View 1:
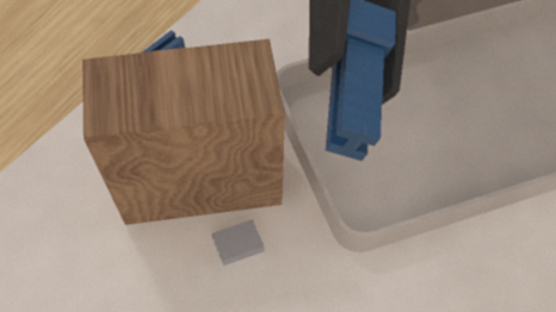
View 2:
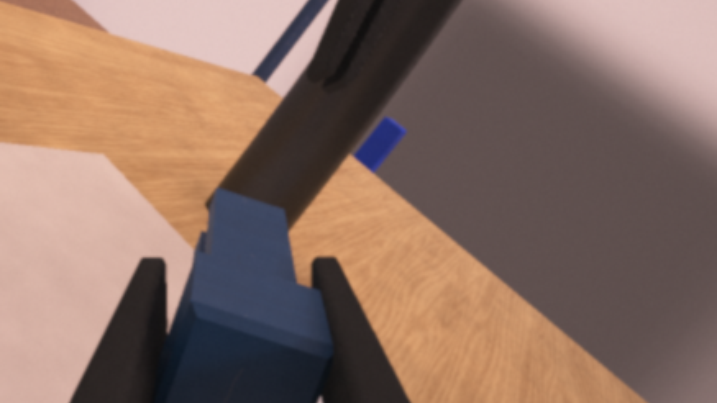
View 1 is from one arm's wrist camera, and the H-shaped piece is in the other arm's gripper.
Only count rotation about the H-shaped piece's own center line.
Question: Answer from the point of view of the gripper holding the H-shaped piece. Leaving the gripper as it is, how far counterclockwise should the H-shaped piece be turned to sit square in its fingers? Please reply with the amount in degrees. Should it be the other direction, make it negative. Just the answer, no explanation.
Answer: 19
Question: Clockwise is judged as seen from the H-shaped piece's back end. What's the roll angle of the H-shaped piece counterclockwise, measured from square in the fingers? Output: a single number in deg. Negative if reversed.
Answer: -19
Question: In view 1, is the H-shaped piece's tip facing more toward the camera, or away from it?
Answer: Toward
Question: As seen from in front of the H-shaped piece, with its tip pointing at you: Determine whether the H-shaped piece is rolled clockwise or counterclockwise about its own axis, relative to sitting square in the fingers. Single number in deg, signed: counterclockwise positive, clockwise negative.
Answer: 19
